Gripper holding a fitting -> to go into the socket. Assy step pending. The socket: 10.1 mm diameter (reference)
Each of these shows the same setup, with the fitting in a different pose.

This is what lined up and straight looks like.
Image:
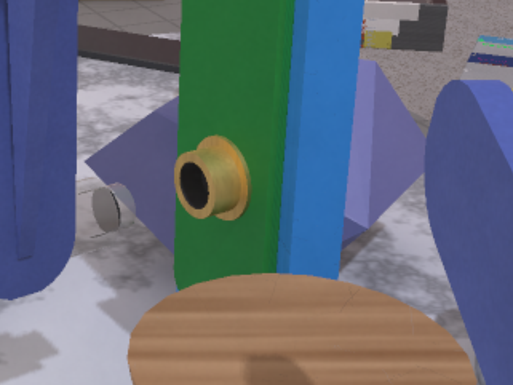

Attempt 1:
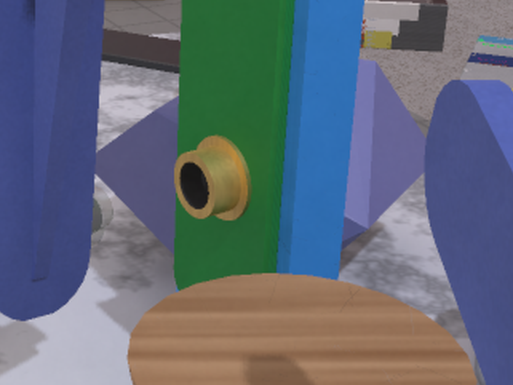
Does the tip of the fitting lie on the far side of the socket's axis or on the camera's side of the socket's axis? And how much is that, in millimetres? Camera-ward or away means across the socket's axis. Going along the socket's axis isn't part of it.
far side, 10 mm
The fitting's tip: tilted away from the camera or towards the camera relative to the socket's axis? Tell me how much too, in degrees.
away, 15 deg
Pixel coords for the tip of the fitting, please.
(97, 206)
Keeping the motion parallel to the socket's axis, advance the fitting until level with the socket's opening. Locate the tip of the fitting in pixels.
(166, 187)
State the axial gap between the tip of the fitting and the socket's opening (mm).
18 mm

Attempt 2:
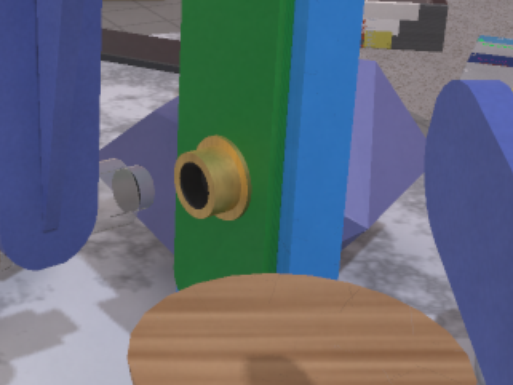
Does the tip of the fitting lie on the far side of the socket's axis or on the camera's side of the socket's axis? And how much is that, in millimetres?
far side, 6 mm
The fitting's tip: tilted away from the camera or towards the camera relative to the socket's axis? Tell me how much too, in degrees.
away, 1 deg
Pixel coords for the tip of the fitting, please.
(142, 186)
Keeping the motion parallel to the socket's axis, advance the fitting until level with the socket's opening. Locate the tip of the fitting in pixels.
(176, 177)
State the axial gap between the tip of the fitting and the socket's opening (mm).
9 mm

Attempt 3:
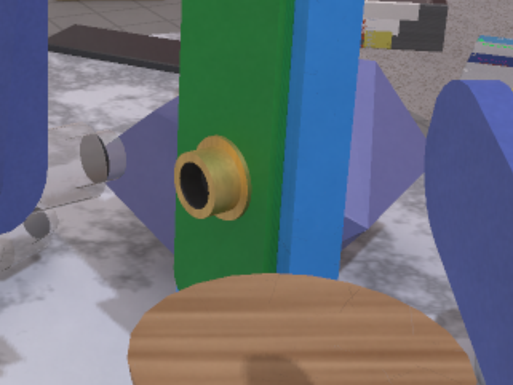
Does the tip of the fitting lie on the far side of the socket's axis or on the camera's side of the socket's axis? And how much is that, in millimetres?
camera's side, 15 mm
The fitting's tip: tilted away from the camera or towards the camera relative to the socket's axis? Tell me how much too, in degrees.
towards, 2 deg
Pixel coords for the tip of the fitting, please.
(113, 153)
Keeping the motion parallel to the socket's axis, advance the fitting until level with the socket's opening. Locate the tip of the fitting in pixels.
(224, 126)
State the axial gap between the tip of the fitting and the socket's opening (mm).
25 mm

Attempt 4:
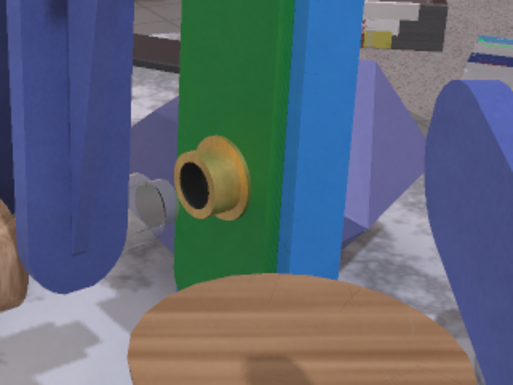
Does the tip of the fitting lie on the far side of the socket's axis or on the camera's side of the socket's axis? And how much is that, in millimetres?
far side, 1 mm
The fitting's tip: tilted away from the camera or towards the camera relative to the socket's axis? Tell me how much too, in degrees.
away, 1 deg
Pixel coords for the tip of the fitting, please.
(166, 200)
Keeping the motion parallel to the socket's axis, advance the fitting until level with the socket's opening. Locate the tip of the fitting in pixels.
(194, 192)
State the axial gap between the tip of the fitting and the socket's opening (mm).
7 mm

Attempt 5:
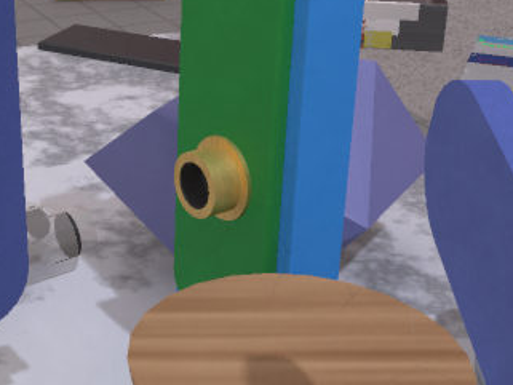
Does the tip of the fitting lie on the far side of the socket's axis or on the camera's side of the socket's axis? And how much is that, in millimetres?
far side, 2 mm
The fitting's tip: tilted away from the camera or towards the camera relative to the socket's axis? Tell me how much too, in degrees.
towards, 2 deg
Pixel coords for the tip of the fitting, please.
(85, 229)
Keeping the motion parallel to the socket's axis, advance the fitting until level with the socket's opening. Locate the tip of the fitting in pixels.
(190, 199)
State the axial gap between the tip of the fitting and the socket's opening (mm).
26 mm

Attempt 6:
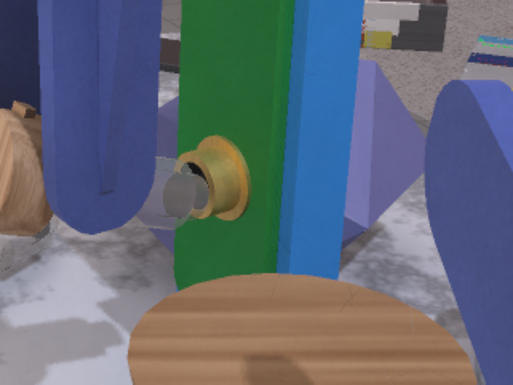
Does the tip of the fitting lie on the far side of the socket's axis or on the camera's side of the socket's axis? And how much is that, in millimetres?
camera's side, 4 mm
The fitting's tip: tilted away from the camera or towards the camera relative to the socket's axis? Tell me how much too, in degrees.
away, 9 deg
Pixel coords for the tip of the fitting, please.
(194, 197)
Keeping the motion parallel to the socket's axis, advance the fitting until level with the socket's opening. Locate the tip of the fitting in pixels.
(206, 194)
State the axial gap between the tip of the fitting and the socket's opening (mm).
3 mm

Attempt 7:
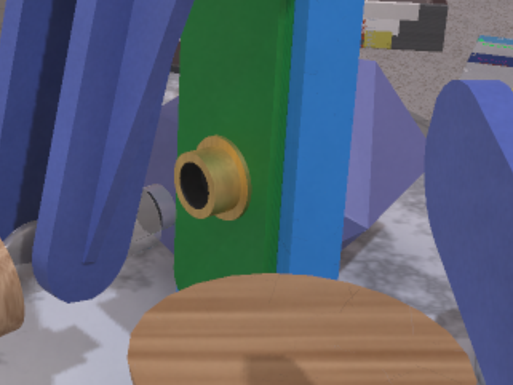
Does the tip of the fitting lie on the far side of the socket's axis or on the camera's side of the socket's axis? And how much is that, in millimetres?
0 mm
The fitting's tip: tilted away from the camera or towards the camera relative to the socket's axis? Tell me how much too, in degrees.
towards, 3 deg
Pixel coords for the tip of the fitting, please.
(163, 204)
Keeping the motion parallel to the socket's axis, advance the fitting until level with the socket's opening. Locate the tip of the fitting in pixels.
(197, 195)
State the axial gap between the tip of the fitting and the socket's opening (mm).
8 mm
